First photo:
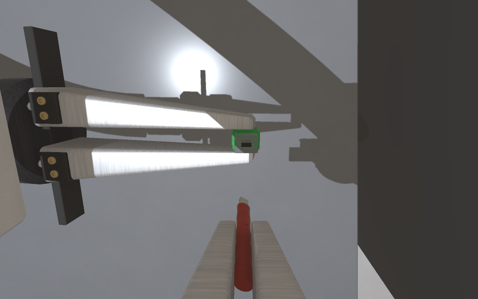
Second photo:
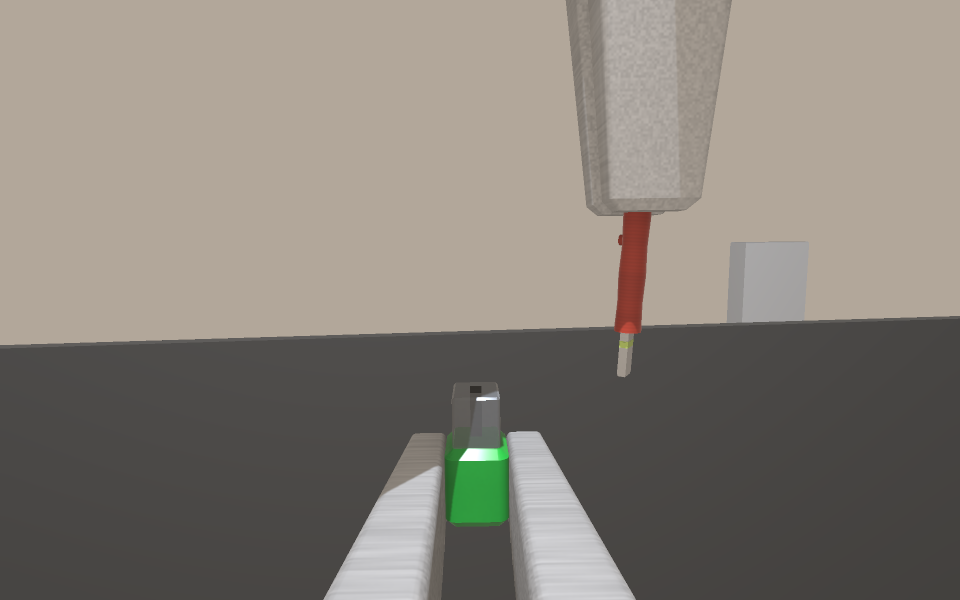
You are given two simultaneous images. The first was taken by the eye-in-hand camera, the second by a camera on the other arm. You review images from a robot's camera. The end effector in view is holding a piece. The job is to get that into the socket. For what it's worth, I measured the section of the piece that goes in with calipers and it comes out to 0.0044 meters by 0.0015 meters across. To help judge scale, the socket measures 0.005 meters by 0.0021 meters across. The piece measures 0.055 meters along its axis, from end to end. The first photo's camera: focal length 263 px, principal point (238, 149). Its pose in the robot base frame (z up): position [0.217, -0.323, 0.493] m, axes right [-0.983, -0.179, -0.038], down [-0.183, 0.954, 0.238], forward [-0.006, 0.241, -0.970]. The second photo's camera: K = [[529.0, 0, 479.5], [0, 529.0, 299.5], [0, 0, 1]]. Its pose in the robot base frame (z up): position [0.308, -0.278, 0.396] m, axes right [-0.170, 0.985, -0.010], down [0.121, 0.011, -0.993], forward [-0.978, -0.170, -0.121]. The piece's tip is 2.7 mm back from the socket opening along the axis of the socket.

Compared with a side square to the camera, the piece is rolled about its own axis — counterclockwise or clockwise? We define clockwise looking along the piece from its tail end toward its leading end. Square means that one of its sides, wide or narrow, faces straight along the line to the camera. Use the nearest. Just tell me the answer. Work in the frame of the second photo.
clockwise
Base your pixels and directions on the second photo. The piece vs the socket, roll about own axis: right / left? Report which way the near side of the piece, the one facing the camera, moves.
left
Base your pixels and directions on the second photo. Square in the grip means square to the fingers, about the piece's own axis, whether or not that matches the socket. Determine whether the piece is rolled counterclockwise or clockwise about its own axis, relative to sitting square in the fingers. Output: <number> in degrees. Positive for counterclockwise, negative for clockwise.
-29
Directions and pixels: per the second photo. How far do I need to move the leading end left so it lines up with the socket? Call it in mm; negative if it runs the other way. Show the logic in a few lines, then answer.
Leading end at (623, 374), socket at (475, 389)
Gap along the axis ≈ 2.7 mm
Pushed straight in, it lands at (623, 389)
Its miss has a component of 147.7 px right
Scale that way ≈ 5.39 px/mm
Offset = 147.7 / 5.39 = 27.4 mm
So: +27.4
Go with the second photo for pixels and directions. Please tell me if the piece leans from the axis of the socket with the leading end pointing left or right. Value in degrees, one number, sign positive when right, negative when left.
-4
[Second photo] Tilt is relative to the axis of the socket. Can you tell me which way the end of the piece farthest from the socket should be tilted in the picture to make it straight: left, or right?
Left
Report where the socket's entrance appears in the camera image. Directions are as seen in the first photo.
(246, 144)
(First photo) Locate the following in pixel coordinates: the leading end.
(243, 199)
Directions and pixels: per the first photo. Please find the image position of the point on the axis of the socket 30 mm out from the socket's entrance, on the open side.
(246, 162)
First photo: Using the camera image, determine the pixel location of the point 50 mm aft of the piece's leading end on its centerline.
(243, 273)
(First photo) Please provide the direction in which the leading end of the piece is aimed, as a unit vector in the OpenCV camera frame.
[0.02, -0.30, 0.95]
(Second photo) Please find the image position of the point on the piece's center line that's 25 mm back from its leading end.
(635, 239)
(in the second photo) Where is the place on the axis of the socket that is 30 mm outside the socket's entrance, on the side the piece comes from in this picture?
(473, 228)
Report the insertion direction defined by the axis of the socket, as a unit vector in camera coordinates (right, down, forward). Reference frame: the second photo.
[0.01, 0.99, 0.10]
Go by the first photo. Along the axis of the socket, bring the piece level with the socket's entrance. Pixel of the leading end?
(243, 197)
